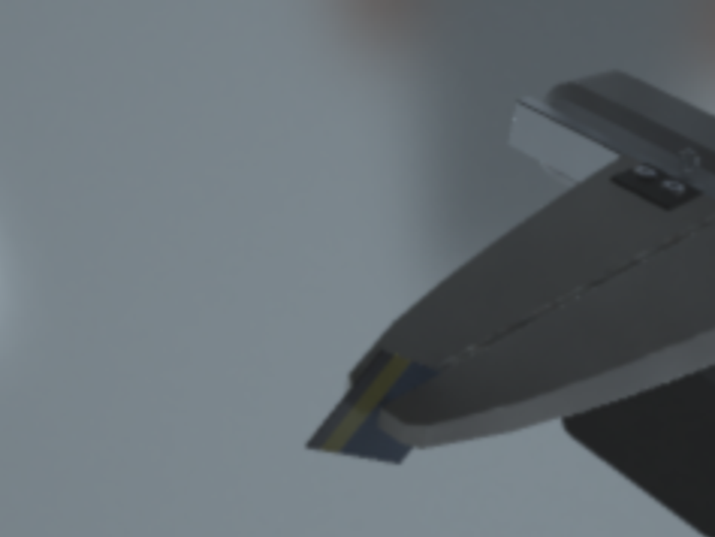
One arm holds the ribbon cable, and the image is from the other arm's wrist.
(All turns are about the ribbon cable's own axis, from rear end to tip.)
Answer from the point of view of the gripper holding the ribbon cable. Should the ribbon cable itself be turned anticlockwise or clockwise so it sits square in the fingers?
Clockwise
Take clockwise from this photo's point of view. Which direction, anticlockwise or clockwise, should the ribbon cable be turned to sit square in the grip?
Anticlockwise
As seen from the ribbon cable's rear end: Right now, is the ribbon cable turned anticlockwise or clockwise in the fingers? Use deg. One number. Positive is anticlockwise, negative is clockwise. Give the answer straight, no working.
9
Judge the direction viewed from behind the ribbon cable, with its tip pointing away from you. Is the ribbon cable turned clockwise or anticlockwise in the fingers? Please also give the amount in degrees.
Anticlockwise, 9°
